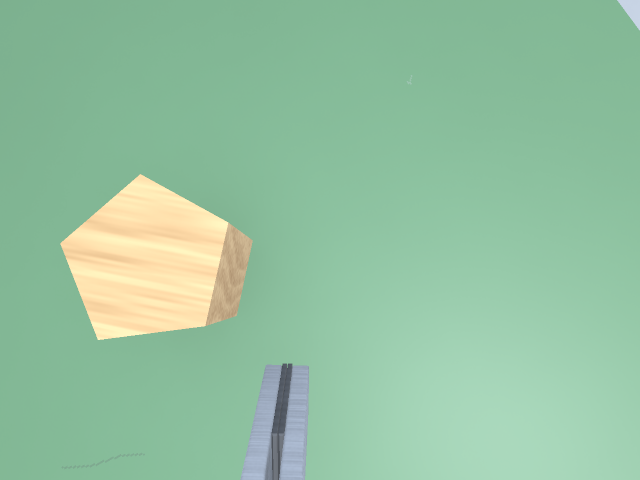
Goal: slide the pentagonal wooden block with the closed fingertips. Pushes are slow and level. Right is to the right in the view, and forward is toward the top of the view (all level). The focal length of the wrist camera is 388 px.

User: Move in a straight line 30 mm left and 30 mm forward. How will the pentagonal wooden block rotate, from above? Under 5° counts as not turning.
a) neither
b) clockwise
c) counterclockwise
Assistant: a
